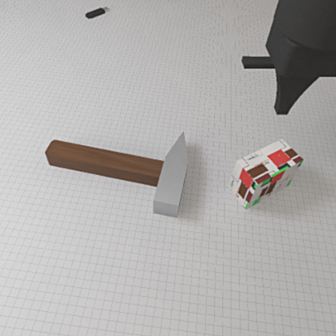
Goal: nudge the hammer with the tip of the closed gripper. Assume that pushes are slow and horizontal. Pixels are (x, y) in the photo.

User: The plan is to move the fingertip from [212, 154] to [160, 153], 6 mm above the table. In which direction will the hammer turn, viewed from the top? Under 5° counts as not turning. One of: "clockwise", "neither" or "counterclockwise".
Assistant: counterclockwise
